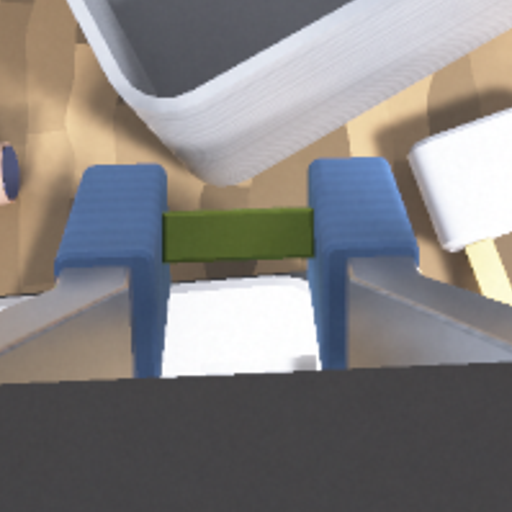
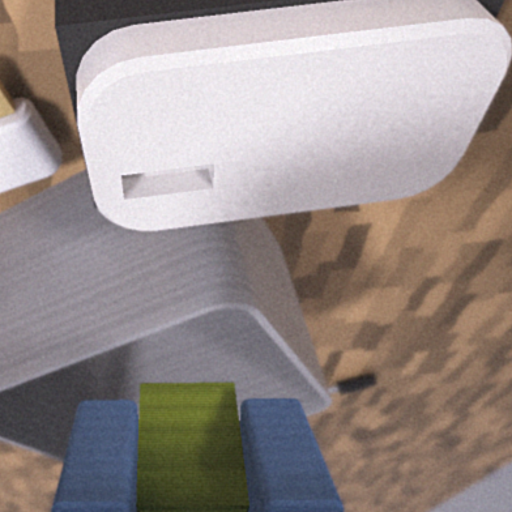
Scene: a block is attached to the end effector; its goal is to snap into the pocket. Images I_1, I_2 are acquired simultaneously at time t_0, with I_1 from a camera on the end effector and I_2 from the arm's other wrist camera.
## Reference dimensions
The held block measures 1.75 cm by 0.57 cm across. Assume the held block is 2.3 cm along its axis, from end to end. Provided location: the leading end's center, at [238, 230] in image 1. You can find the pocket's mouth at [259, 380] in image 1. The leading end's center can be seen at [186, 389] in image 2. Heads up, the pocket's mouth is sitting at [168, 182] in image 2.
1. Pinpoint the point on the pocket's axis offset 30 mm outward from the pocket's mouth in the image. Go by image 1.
[236, 381]
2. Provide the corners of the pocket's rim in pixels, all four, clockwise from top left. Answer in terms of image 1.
[200, 362], [315, 353], [319, 399], [202, 408]
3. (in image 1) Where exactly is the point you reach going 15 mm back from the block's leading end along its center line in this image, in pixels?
[238, 233]
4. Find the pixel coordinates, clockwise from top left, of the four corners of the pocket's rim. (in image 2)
[120, 175], [214, 163], [213, 188], [124, 199]
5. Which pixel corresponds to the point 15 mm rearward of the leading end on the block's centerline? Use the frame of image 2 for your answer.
[190, 468]
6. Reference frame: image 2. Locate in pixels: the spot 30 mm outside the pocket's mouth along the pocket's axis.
[191, 307]
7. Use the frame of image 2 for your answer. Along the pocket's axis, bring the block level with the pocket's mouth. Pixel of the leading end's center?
[163, 242]
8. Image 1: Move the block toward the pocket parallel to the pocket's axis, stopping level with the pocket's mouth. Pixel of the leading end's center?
[264, 257]
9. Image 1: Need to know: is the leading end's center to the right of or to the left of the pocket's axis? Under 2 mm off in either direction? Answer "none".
none
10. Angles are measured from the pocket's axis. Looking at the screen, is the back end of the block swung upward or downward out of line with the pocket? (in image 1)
downward
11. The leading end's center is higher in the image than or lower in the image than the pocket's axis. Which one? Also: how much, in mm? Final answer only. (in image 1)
19.4 mm higher
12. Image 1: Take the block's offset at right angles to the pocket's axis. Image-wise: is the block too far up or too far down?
Too far up
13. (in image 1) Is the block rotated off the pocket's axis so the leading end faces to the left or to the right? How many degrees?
7° left
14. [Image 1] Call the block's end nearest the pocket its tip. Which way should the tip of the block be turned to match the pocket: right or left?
Right
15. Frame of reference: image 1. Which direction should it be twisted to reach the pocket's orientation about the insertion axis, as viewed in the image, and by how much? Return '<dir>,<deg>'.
counterclockwise,2
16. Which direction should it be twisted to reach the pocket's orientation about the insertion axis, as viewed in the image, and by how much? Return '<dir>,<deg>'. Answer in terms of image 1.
counterclockwise,2
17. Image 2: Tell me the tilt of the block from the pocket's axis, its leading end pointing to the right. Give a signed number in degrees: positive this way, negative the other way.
6
